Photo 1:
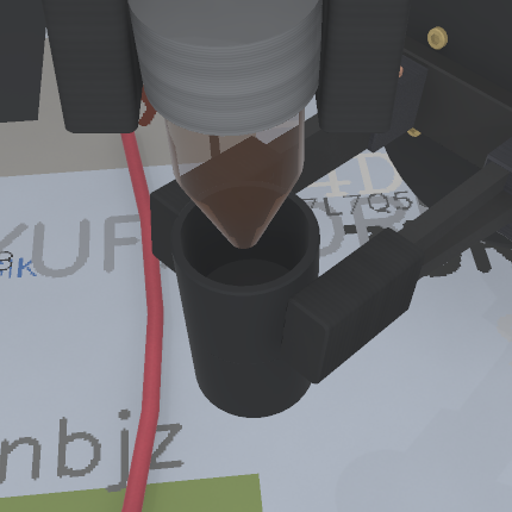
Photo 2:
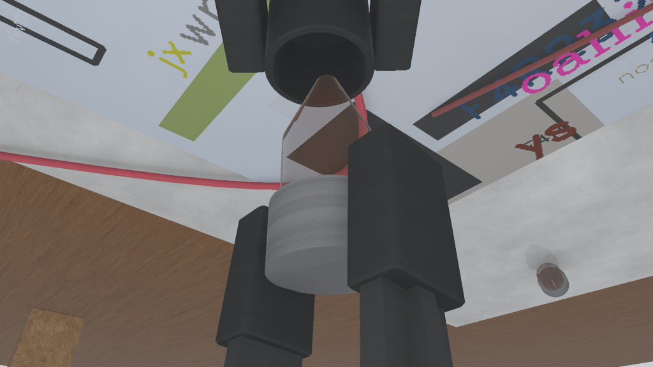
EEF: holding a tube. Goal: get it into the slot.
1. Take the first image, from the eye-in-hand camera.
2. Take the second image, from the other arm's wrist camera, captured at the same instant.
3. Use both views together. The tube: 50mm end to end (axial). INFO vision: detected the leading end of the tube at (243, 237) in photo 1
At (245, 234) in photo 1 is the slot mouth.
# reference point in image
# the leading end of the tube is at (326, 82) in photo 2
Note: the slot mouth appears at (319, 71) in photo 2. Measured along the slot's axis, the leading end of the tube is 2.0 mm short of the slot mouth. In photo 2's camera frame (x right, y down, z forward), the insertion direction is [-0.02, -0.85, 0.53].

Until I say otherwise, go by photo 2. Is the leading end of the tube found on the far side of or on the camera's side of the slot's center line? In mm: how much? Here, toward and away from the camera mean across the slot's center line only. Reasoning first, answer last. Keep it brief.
Photo 2: tip at (326, 82), slot at (319, 71)
Photo 1: tip at (243, 237), slot at (245, 234)
Let g be the gap along the axis, d the offset away from photo 2's camera, and s the offset to the right in photo 2
s ≈ 1.7 mm
In photo 2 it looks 2.7 mm out along the axis: 0.69 g + 0.72 d - 0.01 s = 2.7
In photo 1 it looks -0.6 mm out along the axis: 0.65 g - 0.51 d - 0.56 s = -0.6
Solving: g = 2.0 mm, d = 1.9 mm
=> 1.9 mm to the far side
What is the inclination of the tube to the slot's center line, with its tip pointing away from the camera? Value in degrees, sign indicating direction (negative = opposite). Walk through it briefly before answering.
Tip at (326, 82)
30 mm back along its center line: (329, 185)
If it were straight, that would be at (329, 185)
The difference has a component of 0.0 px away from the camera
At about 2.48 px/mm, that's 0.0 / 2.48 = 0.0 mm
Its back end leans asin(0.0 / 30) = 0° that way
=> 0
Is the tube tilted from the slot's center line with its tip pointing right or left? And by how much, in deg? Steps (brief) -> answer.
Tip at (326, 82)
30 mm back along its center line: (329, 185)
If it were straight, that would be at (329, 185)
The difference has a component of 0.0 px left
At about 4.72 px/mm, that's 0.0 / 4.72 = 0.0 mm
Its back end leans asin(0.0 / 30) = 0° that way
=> 0 degrees
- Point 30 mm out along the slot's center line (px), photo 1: (235, 103)
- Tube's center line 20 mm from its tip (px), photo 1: (237, 154)
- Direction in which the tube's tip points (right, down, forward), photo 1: [0.03, 0.55, 0.84]
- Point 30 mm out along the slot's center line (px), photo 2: (321, 172)
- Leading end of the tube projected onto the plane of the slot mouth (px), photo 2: (326, 76)
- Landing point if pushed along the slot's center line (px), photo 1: (244, 244)
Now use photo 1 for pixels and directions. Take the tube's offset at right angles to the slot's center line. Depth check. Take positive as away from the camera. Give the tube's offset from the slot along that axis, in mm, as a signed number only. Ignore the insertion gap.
-2.5
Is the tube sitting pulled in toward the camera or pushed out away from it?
Pulled in toward the camera, 2.5 mm.
